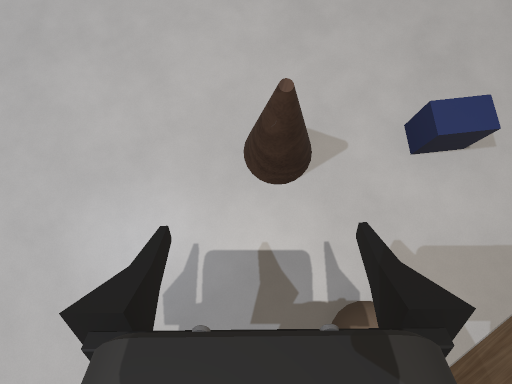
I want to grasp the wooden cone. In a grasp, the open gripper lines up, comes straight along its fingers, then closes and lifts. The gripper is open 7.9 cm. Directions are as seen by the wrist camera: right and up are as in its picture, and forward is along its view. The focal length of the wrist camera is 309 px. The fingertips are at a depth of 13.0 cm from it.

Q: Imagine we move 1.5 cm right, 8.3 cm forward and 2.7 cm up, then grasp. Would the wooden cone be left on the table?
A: Yes
